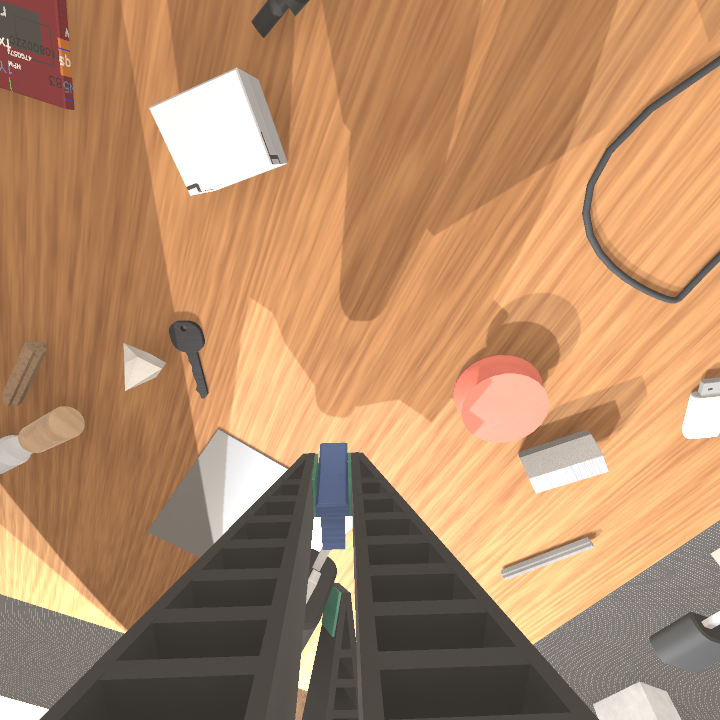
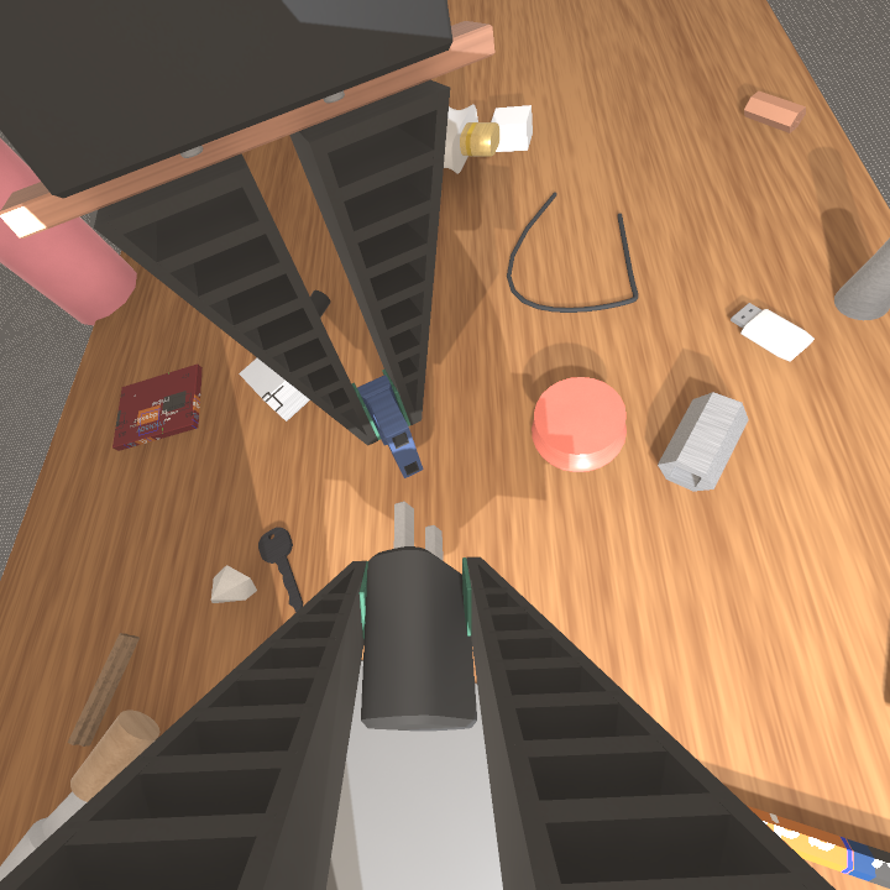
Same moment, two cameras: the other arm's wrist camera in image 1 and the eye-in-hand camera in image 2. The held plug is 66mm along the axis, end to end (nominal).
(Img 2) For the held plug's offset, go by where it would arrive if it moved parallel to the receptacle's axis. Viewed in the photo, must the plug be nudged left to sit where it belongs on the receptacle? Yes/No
No
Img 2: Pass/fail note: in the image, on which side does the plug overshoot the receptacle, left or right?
Left
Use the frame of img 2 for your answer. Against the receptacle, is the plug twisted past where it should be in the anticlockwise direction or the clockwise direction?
anticlockwise
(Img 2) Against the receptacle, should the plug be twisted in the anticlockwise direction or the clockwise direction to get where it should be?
clockwise
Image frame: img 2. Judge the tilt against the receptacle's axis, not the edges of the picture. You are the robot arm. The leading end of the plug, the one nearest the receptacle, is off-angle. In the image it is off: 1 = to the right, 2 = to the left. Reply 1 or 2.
1
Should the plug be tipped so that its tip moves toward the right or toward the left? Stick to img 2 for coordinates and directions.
Its tip should move toward the left.
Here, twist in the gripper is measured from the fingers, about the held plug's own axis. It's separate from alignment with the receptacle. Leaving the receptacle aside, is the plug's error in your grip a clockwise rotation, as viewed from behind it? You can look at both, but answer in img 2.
No
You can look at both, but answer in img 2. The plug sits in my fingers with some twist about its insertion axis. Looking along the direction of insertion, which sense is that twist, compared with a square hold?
Counterclockwise
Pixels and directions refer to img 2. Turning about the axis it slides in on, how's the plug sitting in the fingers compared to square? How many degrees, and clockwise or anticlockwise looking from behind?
26 degrees anticlockwise
